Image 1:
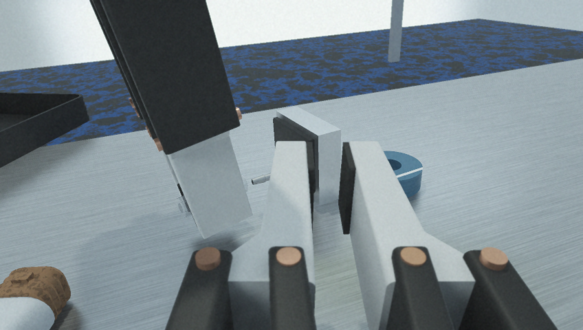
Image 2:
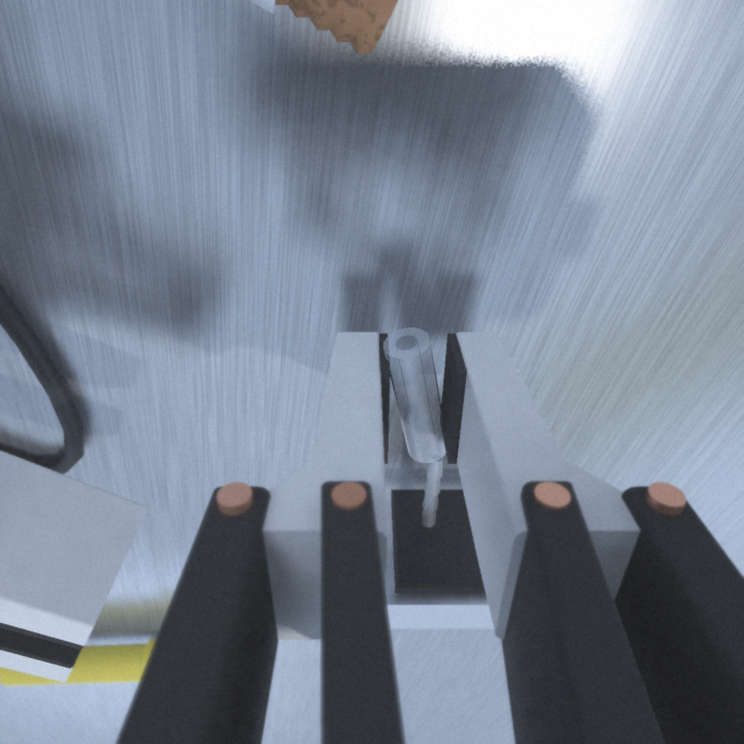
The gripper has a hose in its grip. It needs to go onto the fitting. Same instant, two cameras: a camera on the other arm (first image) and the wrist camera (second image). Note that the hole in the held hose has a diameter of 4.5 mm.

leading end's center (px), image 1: [242, 183]
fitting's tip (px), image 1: [252, 181]
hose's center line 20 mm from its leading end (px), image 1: [206, 197]
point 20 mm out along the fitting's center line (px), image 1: [214, 193]
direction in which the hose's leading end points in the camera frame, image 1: [0.76, -0.30, 0.57]
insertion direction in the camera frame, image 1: [0.88, -0.26, 0.41]
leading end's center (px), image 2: [427, 447]
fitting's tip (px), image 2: [436, 456]
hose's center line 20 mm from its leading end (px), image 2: [415, 388]
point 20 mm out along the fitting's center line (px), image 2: [443, 398]
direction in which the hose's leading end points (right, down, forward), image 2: [0.20, 0.73, 0.65]
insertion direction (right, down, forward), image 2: [0.00, 0.76, 0.65]
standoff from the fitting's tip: 0.006 m
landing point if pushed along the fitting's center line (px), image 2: [426, 464]
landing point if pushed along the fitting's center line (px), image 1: [254, 179]

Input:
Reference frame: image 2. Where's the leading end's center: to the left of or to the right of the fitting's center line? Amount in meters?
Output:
0.002 m left

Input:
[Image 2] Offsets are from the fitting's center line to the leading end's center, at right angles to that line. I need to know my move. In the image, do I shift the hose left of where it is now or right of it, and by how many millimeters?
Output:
Right of it, 2 mm

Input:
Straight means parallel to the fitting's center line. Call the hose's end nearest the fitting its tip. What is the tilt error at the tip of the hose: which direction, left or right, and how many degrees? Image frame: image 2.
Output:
Right, 11°

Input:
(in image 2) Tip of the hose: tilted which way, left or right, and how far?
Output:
11° to the right

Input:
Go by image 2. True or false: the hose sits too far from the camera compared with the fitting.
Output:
False

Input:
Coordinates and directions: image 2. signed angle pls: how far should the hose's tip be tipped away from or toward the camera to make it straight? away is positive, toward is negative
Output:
-4°

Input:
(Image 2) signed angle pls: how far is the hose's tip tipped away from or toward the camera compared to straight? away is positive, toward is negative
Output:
+4°

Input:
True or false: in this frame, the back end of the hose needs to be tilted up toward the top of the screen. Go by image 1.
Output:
True

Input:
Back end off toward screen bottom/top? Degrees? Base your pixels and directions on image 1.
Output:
Toward screen bottom, 5°
